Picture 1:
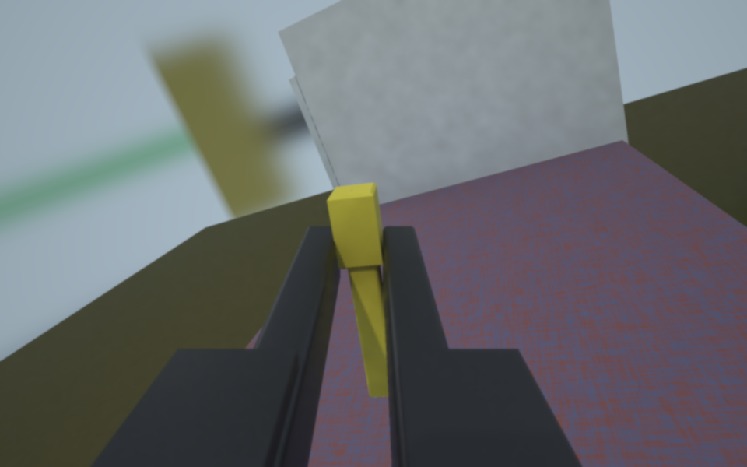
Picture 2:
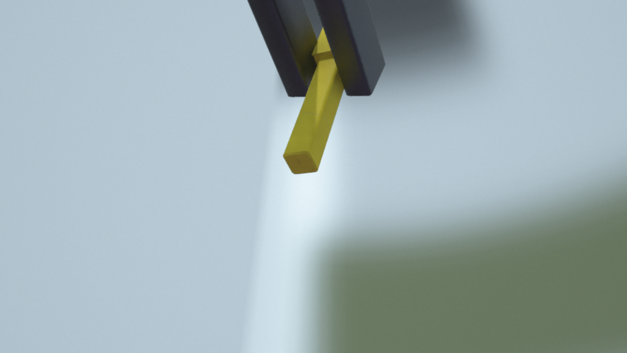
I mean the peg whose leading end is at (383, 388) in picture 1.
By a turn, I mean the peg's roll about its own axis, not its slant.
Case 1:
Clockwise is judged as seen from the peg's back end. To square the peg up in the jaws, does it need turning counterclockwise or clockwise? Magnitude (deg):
counterclockwise, 4 degrees

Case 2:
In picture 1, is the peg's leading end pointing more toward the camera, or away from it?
away

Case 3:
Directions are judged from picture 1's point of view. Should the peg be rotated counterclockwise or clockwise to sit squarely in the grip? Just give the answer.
counterclockwise
